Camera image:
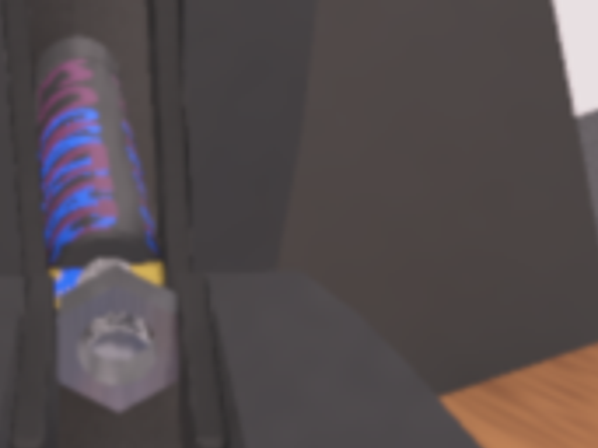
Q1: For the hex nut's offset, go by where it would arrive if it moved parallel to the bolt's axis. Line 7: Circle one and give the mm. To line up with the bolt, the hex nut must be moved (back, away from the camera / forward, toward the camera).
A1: Back, away from the camera, 4.2 mm
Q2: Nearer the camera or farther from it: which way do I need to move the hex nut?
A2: Farther from it.
